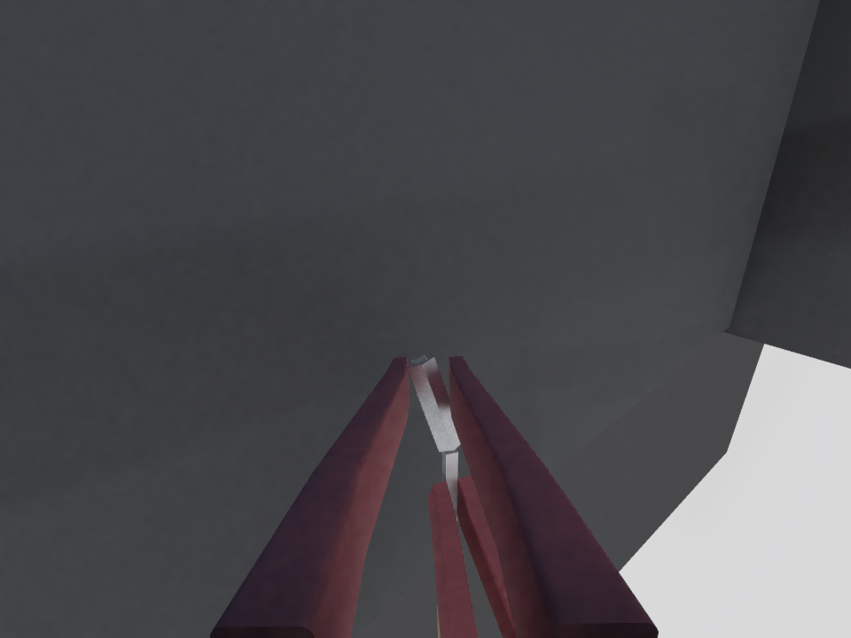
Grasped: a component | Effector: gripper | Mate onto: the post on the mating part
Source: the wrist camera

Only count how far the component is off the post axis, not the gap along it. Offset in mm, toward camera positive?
1.4 mm

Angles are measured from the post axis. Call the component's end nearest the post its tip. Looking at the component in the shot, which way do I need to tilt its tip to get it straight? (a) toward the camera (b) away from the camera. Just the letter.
b

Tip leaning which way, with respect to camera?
Toward the camera.

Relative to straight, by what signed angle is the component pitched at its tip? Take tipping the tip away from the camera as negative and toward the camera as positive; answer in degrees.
+2°

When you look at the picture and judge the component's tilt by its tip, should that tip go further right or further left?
The tip should go further left.

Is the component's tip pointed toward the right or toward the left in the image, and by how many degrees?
Toward the right, 19°

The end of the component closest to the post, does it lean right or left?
It leans right.
